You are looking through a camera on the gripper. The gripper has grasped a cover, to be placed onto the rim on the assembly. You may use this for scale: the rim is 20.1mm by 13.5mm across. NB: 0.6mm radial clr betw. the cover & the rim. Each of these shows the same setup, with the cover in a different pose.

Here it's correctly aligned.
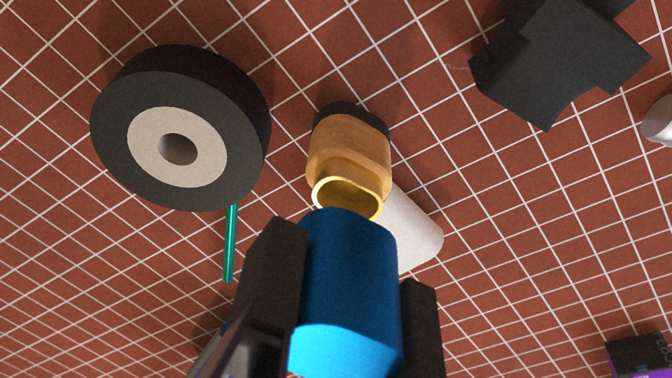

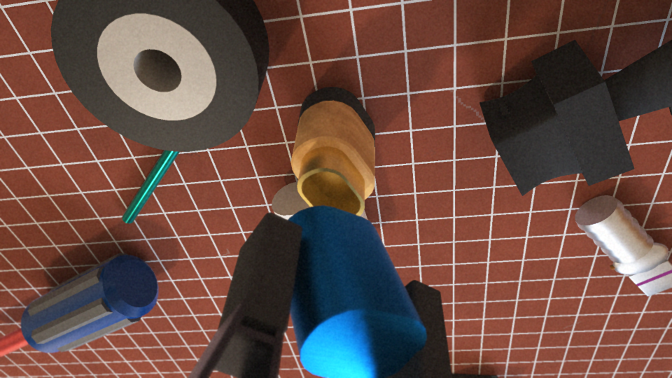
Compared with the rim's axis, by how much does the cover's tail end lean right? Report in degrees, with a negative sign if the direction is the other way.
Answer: 17
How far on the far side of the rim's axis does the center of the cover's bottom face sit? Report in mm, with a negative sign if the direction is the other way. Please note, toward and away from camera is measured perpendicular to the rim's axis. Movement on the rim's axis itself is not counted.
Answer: 4.8
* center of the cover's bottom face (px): [327, 241]
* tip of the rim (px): [331, 197]
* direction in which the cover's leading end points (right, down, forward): [-0.25, -0.56, 0.79]

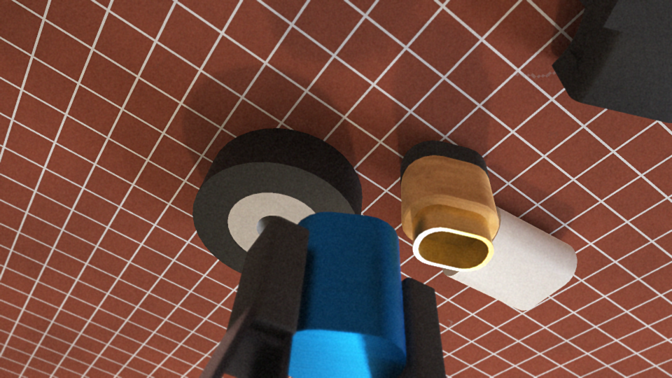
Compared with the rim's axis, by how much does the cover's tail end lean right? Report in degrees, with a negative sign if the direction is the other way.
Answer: 2
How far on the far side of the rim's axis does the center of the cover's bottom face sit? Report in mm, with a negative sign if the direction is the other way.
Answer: -5.3
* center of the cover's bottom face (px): [345, 241]
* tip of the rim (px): [453, 250]
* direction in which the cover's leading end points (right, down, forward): [0.05, -0.65, 0.76]

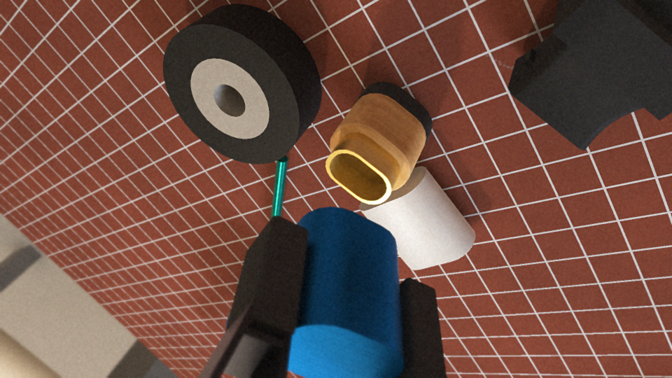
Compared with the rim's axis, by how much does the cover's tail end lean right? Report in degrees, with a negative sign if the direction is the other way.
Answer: 18
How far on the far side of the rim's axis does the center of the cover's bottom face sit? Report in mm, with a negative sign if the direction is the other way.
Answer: 1.0
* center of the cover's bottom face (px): [345, 241]
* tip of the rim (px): [357, 177]
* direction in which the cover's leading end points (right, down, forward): [0.05, -0.65, 0.76]

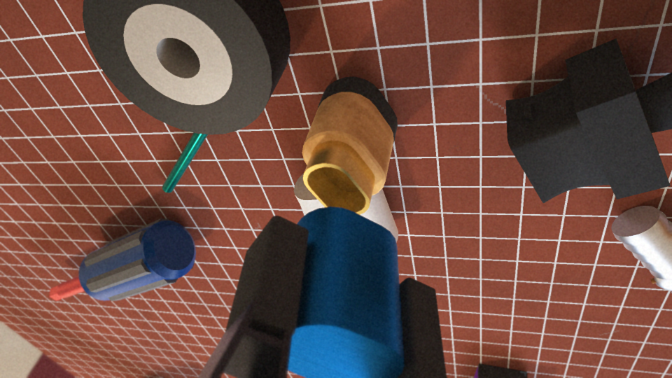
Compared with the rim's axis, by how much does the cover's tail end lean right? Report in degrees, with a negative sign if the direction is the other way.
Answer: 8
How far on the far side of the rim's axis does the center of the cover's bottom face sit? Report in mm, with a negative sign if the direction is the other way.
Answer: 3.7
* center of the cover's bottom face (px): [345, 241]
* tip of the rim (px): [336, 191]
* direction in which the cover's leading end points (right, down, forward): [0.05, -0.65, 0.76]

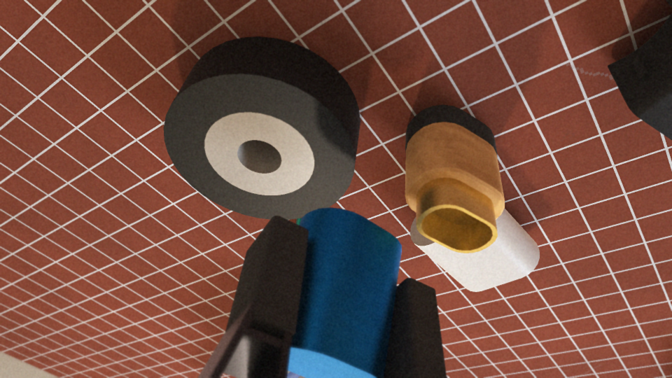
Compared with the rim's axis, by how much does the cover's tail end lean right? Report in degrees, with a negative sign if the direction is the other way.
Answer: -6
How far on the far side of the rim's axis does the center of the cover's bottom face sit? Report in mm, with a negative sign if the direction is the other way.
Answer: 1.5
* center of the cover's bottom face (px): [351, 236]
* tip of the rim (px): [456, 230]
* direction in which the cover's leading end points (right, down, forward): [0.20, -0.80, 0.56]

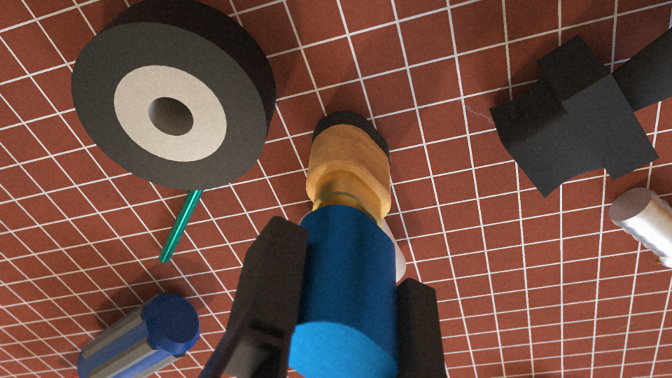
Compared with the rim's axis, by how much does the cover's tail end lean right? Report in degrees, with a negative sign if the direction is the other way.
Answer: -1
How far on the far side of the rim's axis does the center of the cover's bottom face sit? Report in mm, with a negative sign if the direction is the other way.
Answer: 0.3
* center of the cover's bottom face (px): [347, 242]
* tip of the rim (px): [347, 219]
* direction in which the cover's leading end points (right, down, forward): [0.07, -0.64, 0.76]

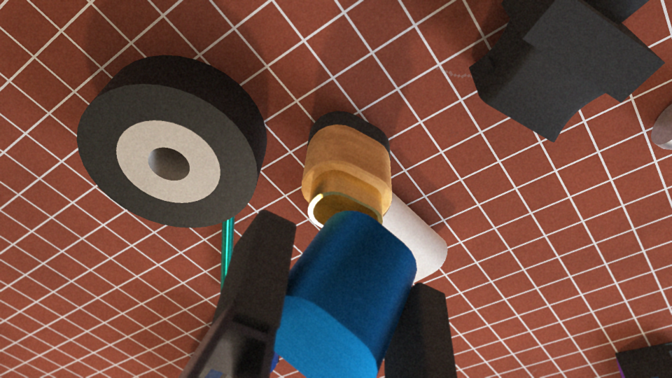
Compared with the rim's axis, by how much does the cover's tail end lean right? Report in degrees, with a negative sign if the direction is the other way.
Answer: -19
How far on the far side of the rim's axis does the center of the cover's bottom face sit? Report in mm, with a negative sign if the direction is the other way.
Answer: 4.0
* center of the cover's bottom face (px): [367, 252]
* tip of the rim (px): [345, 217]
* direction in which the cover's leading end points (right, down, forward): [0.37, -0.47, 0.80]
